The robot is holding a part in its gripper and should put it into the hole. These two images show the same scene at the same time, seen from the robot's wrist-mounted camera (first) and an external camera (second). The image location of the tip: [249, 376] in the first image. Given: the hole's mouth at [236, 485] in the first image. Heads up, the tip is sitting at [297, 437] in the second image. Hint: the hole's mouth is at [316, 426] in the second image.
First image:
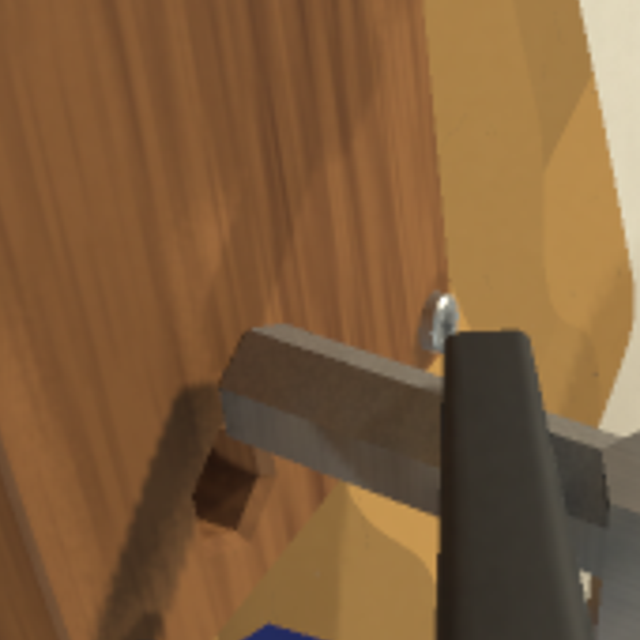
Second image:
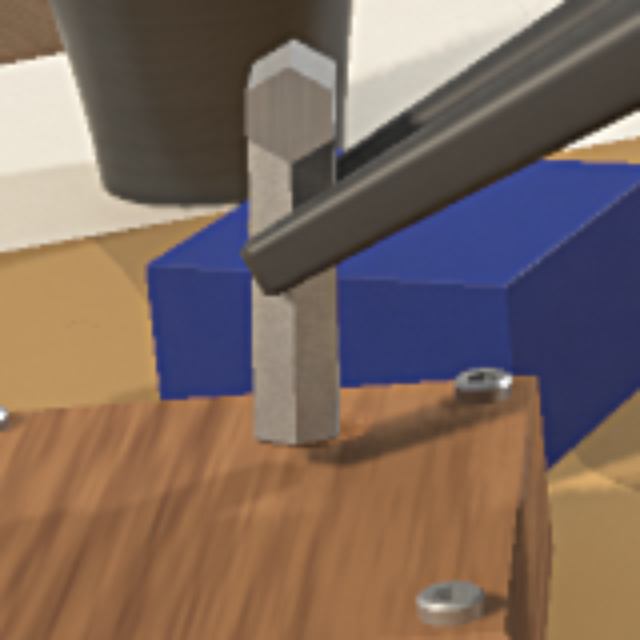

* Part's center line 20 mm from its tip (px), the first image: [478, 459]
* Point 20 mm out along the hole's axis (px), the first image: [455, 540]
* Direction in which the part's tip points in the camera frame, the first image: [-0.86, -0.28, 0.43]
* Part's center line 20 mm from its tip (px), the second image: [293, 244]
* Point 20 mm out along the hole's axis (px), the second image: [298, 244]
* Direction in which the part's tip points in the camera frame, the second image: [0.02, 1.00, 0.07]
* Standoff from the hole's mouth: 3.0 mm
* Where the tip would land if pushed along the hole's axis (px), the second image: [300, 465]
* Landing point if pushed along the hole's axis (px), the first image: [217, 370]
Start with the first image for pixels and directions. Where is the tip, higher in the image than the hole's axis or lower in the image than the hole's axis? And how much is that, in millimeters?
8.7 mm higher
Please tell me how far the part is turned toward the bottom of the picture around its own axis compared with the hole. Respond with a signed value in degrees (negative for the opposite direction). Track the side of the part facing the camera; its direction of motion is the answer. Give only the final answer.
+4.1
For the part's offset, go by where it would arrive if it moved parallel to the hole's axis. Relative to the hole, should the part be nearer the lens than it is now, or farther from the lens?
Farther
